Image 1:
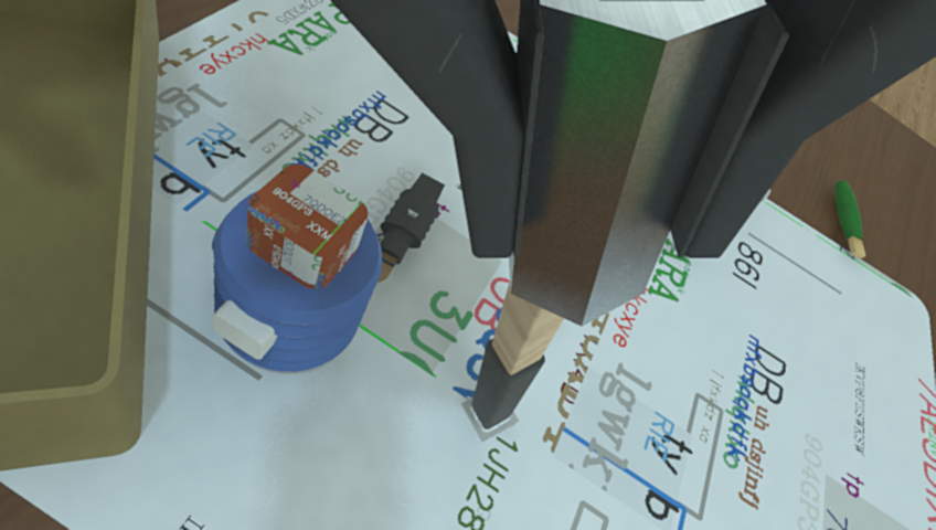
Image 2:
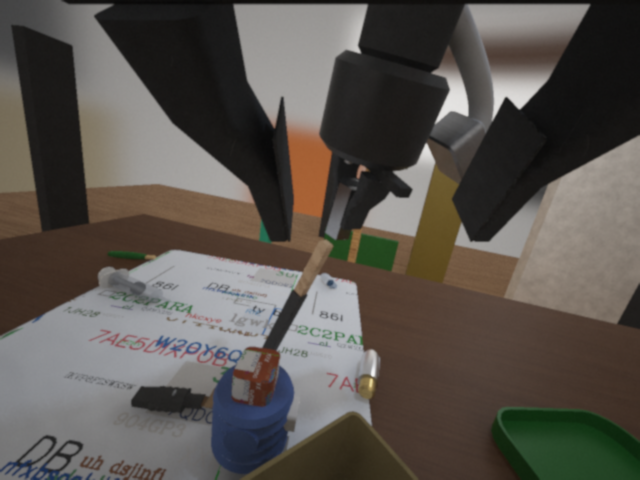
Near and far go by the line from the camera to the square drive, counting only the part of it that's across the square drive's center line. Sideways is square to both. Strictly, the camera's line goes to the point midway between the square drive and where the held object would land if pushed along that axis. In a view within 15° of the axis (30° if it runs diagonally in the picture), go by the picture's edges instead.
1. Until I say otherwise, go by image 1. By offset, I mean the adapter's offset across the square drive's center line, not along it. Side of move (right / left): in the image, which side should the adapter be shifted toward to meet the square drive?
Left
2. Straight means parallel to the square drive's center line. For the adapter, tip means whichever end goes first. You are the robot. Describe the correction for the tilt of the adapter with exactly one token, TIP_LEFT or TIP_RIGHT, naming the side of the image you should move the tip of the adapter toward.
TIP_LEFT
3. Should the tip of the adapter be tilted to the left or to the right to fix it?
The tip should be tilted to the left.
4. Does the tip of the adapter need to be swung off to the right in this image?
No.
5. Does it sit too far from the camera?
No.
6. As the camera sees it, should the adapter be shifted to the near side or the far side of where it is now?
the far side
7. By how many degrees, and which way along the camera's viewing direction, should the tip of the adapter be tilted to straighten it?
11° away from the camera
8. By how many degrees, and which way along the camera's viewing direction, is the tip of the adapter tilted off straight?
11° toward the camera
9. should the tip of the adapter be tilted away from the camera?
yes
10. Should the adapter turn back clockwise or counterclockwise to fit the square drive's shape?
counterclockwise
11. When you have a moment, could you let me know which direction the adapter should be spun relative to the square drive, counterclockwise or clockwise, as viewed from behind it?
Counterclockwise
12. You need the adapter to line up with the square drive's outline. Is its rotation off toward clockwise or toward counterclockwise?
It's off toward clockwise.
